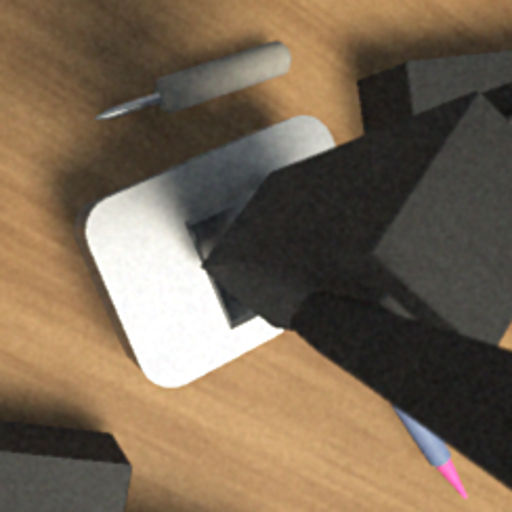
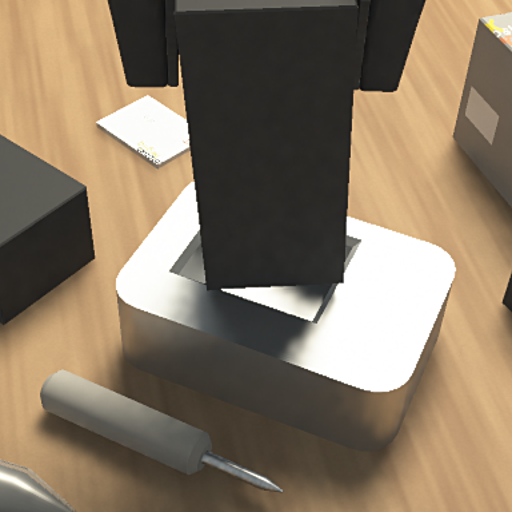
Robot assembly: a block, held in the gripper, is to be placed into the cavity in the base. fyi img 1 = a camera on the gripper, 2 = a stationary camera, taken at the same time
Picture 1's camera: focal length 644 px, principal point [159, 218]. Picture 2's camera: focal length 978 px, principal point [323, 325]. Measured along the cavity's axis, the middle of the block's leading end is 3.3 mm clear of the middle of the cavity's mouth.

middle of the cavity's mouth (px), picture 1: [269, 247]
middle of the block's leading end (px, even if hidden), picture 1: [270, 249]
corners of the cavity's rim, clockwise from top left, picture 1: [192, 225], [304, 173], [341, 267], [233, 323]
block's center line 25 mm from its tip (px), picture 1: [312, 244]
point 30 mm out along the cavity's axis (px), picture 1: [319, 251]
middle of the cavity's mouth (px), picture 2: [268, 255]
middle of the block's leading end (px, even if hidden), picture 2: [272, 248]
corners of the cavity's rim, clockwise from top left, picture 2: [227, 200], [353, 242], [312, 316], [178, 269]
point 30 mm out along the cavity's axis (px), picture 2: [272, 170]
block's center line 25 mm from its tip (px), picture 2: [270, 181]
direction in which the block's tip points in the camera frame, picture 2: [-0.02, 0.62, 0.79]
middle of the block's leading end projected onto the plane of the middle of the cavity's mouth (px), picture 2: [272, 256]
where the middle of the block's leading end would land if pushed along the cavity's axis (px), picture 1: [265, 249]
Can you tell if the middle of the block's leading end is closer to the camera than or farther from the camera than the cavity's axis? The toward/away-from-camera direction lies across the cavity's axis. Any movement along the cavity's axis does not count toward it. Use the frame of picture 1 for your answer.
closer
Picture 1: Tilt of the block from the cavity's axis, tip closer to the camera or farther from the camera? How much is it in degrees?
1° farther
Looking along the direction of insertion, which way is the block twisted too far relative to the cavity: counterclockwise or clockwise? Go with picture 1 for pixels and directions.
counterclockwise
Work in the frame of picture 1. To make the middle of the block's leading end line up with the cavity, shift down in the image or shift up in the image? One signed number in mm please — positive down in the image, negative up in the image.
-0.6
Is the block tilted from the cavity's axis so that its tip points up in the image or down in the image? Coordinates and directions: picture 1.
down
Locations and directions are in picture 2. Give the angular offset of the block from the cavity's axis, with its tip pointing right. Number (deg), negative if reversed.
4
